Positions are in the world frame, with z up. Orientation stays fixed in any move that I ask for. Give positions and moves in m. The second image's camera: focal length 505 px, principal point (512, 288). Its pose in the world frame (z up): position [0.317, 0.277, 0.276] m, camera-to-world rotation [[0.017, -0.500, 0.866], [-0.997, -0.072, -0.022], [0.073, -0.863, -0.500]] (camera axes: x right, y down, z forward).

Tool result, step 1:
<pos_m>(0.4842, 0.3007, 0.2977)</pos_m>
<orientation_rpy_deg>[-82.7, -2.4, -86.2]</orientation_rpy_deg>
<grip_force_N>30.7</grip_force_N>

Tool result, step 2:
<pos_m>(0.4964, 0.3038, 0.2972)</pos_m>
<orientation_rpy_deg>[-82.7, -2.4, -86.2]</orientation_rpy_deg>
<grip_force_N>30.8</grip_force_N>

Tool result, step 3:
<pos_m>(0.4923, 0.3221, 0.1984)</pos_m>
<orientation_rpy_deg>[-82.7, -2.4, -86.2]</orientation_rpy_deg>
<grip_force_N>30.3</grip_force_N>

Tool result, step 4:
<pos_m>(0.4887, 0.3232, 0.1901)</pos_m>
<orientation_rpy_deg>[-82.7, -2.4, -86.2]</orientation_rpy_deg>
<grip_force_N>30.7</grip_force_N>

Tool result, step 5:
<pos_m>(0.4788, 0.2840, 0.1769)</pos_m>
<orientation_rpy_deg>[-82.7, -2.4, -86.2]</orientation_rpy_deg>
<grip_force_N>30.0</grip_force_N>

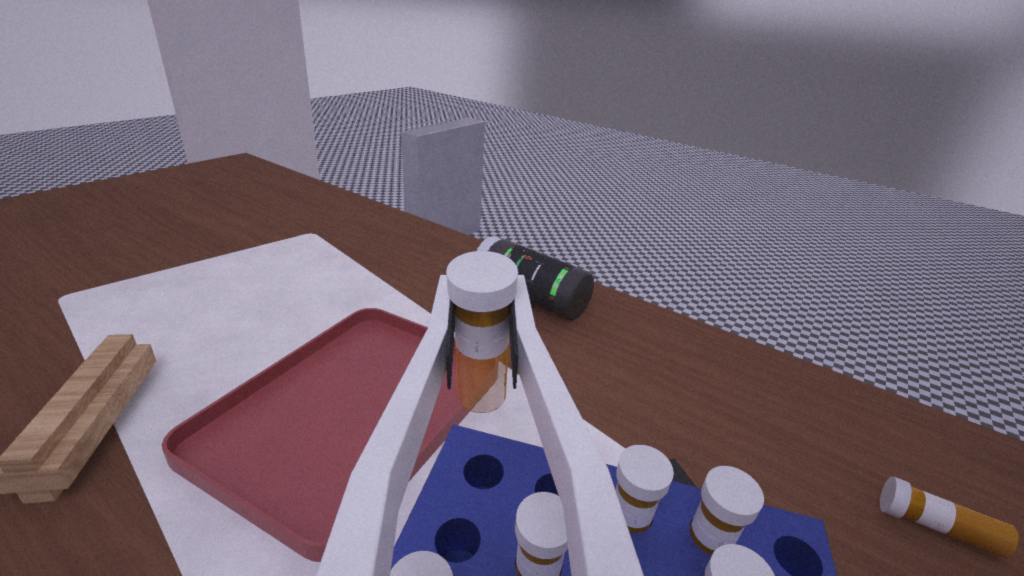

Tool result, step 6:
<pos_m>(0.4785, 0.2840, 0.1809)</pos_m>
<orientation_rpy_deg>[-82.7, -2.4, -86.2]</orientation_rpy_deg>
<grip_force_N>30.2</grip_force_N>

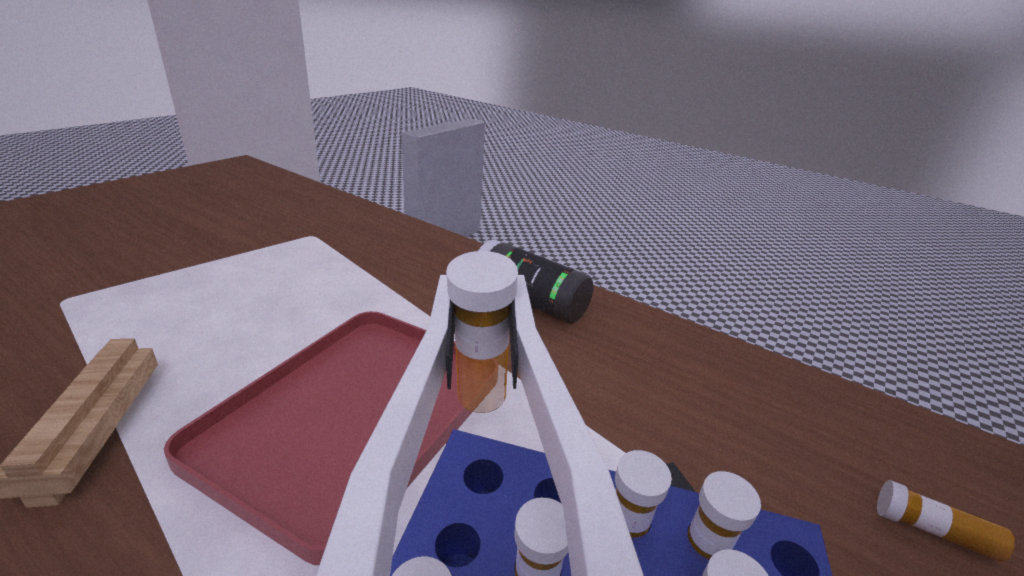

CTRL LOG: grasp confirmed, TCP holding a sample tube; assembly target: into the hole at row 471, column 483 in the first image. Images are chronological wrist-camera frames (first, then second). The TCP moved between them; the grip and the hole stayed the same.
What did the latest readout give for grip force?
30.2 N
